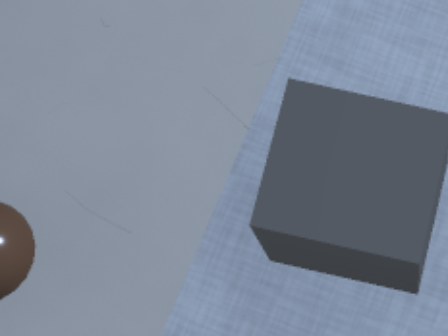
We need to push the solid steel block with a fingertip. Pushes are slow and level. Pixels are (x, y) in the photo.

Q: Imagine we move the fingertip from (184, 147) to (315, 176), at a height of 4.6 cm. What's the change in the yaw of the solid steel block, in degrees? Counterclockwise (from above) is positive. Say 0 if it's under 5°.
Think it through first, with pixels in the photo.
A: In the photo, it goes mostly right.
The center of mass is at (356, 192). Projected to the push's height, it's at (355, 185).
The push's line passes through the center of mass.
Pushing right, through the center of mass, slides it with almost no turn.
Answer: 0
